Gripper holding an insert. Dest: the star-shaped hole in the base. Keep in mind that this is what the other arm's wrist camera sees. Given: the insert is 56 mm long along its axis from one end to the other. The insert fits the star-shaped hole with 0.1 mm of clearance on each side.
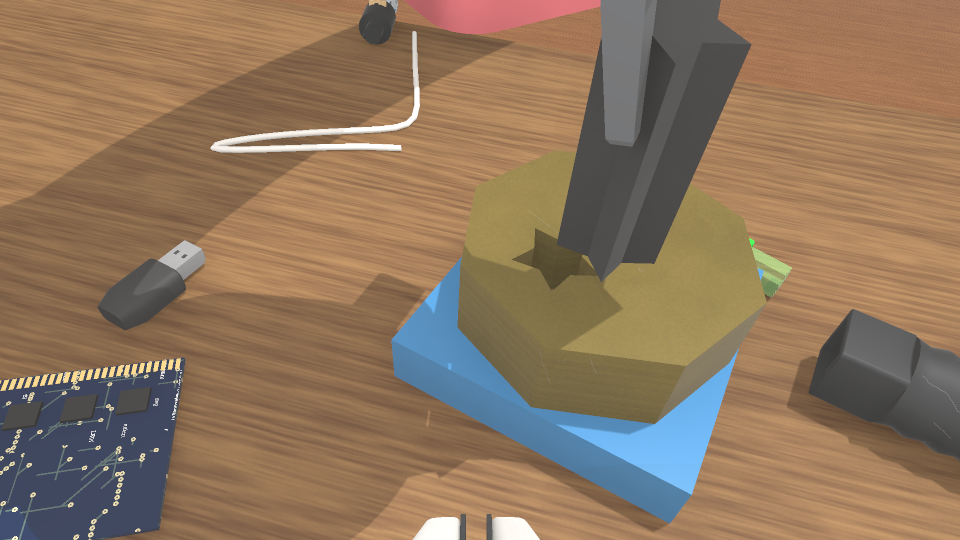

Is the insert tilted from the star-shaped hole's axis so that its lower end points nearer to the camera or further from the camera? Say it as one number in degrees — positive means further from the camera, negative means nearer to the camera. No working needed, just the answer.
7
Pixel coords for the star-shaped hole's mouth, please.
(557, 257)
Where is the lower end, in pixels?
(606, 242)
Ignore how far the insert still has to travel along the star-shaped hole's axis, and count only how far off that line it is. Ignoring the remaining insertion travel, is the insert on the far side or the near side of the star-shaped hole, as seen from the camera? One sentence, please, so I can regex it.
It is on the near side.
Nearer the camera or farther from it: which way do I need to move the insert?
Farther from it.
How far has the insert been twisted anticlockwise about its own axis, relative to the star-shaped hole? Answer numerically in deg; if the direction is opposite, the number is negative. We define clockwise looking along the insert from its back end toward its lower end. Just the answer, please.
-1
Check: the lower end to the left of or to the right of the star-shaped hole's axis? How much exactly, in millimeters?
Right, 10.9 mm
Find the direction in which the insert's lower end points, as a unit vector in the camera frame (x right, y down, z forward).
[-0.03, 0.59, 0.80]
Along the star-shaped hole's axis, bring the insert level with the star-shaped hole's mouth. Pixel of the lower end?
(594, 284)
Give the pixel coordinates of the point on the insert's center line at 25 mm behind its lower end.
(631, 164)
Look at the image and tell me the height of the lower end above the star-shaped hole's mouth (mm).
15.0 mm
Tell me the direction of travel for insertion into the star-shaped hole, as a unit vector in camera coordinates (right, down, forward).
[-0.06, 0.68, 0.73]
